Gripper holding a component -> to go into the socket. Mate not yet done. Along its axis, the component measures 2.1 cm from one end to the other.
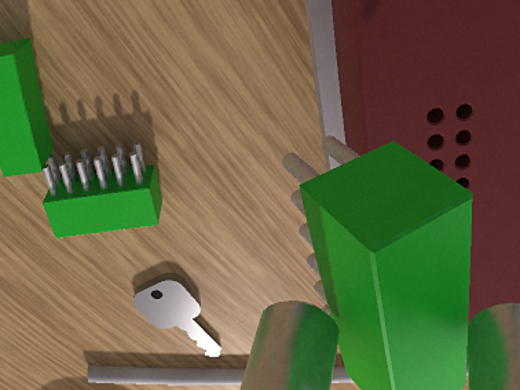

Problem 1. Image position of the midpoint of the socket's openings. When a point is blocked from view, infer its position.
(449, 175)

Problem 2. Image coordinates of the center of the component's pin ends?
(326, 235)

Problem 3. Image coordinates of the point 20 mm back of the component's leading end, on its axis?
(425, 330)

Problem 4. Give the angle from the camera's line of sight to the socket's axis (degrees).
39°

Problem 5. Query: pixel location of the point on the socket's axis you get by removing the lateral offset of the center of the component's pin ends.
(496, 257)

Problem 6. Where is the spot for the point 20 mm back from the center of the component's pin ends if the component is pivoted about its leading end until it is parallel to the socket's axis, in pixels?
(356, 360)

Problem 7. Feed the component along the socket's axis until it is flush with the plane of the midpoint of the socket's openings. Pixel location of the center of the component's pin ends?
(307, 147)

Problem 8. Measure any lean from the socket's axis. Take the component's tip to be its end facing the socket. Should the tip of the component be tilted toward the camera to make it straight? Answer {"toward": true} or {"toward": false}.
{"toward": false}

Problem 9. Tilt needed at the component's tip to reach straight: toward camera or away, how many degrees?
Away, 6°

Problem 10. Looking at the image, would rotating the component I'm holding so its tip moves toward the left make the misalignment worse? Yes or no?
Yes

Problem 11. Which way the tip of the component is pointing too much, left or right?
It points too much to the left.

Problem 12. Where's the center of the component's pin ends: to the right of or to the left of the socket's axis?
left

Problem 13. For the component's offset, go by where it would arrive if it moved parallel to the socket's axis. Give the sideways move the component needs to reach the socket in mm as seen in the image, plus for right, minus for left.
+20.6 mm

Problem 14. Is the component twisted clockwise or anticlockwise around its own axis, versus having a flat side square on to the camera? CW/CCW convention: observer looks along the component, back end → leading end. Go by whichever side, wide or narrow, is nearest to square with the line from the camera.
clockwise

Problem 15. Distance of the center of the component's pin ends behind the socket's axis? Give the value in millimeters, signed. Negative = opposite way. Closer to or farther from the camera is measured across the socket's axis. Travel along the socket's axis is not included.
-16.8

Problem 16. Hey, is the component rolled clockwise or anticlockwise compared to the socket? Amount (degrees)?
anticlockwise, 1°

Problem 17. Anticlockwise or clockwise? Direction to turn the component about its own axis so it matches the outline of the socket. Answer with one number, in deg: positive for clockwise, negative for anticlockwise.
1
